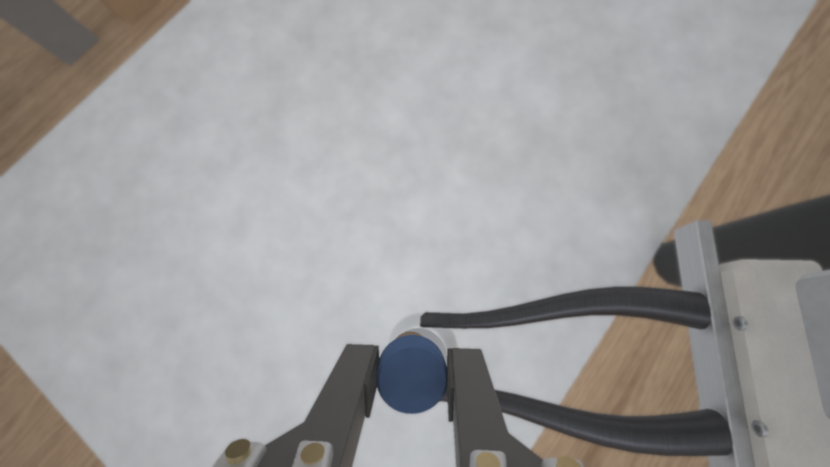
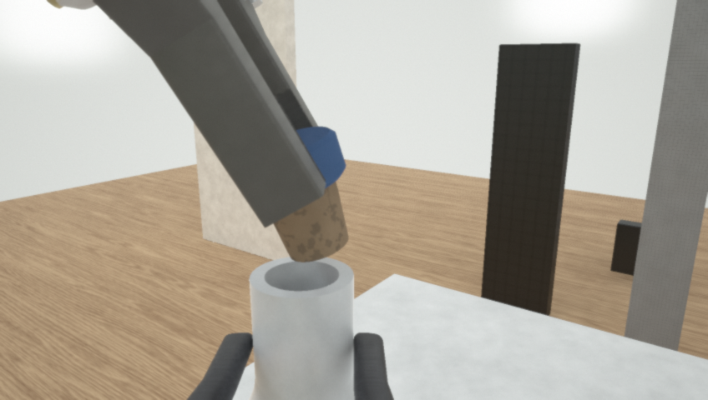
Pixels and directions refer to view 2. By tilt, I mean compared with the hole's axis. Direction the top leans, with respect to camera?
Toward the camera.

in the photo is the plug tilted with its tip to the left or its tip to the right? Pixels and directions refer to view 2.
right

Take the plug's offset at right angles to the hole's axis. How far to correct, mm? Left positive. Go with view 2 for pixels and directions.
3.8 mm

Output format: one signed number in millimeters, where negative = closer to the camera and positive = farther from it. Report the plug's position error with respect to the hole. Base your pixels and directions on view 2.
2.4

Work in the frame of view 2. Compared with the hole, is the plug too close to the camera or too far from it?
Too far
